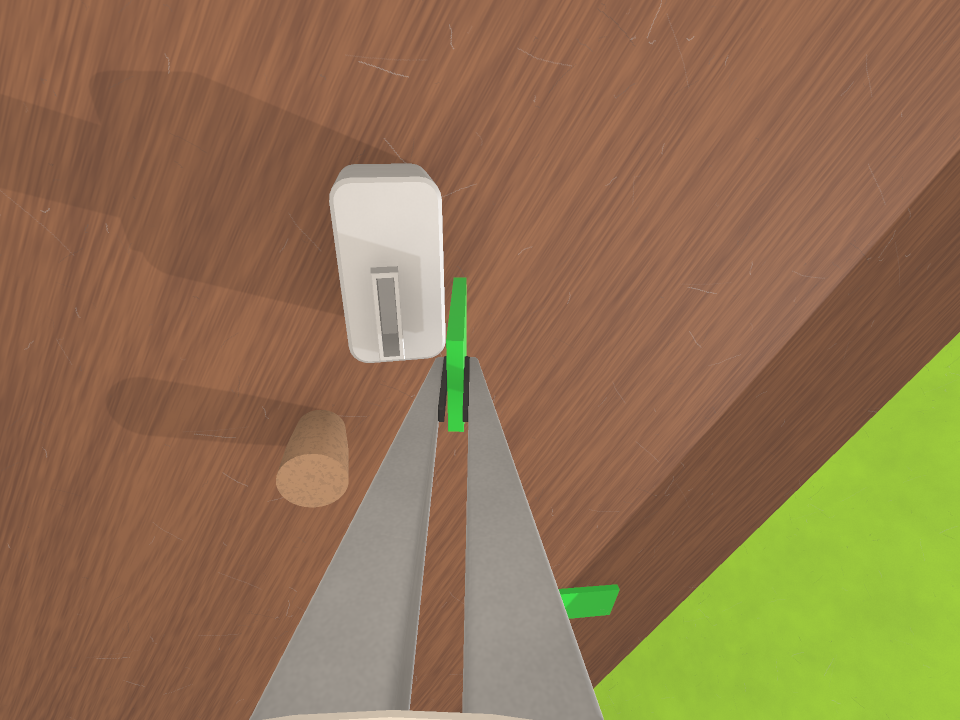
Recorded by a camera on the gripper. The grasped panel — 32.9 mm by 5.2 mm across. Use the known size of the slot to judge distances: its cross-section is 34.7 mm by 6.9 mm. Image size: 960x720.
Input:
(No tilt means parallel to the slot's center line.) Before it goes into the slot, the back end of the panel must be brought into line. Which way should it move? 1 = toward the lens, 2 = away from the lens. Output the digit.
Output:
2
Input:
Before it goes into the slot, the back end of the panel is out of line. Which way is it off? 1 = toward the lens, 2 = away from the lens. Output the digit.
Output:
1
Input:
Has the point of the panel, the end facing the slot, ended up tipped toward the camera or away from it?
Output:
Away from it
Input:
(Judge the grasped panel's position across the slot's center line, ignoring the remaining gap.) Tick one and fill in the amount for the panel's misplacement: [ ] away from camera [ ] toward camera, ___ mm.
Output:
Away from camera, 5.4 mm
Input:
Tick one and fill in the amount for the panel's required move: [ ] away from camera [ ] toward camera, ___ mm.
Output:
Toward camera, 5.4 mm
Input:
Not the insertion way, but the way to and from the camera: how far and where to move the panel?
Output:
5.4 mm closer to the camera
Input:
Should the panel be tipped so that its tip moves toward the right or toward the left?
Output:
Its tip should move toward the left.
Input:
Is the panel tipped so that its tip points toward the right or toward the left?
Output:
Its tip points toward the right.
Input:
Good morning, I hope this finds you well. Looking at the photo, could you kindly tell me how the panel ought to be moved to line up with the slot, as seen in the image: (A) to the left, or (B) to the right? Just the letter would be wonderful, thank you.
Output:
A
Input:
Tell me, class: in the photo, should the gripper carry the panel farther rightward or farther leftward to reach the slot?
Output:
It should carry it farther leftward.
